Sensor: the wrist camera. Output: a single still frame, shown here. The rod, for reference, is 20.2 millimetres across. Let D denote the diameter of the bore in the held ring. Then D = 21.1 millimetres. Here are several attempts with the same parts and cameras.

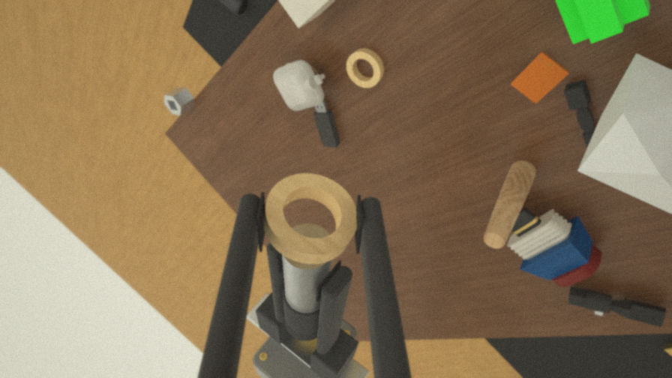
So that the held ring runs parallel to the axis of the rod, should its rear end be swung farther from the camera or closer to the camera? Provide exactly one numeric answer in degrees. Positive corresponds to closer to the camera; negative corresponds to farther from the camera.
-1
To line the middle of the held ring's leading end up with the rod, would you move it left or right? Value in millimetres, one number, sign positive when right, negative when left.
0

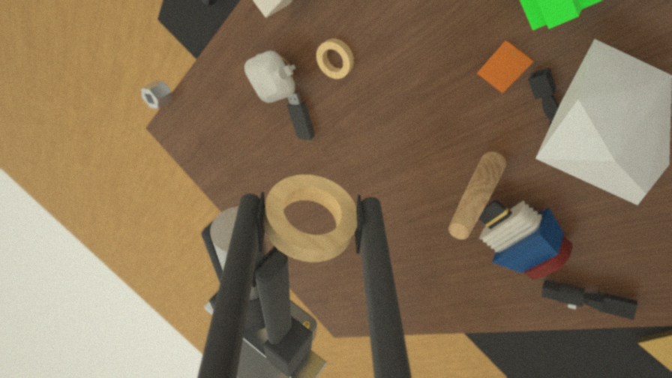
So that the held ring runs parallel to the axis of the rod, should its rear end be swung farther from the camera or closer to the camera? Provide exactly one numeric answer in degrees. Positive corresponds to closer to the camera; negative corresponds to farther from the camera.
+4
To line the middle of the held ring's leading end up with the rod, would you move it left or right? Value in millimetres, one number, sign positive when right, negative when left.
-26

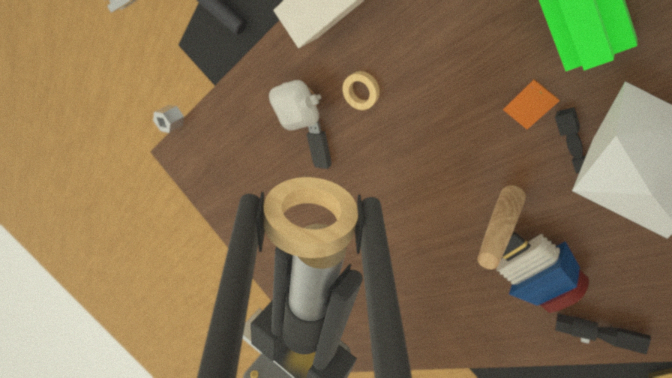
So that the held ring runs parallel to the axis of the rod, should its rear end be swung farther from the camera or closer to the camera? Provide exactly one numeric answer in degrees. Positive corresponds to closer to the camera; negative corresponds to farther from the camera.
+9
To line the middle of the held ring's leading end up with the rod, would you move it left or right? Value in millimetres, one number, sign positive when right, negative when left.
+5
